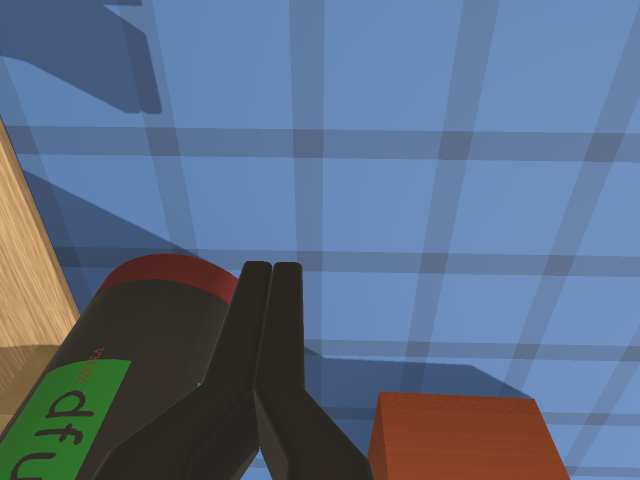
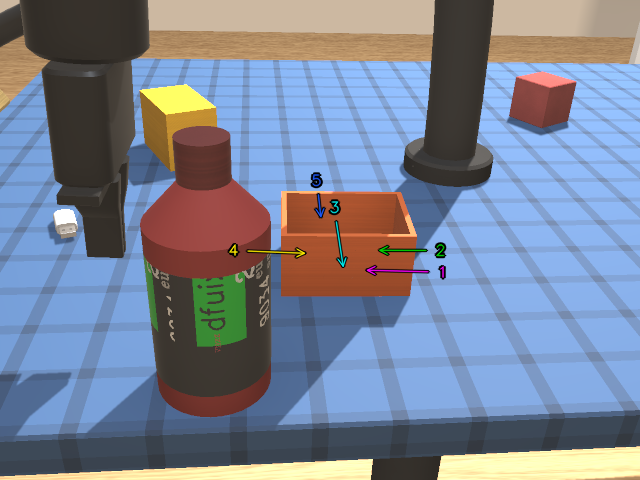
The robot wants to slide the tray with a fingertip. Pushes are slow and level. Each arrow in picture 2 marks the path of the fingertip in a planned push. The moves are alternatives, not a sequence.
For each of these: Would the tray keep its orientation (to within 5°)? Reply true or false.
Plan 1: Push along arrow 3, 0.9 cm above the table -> true
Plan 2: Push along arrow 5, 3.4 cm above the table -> false
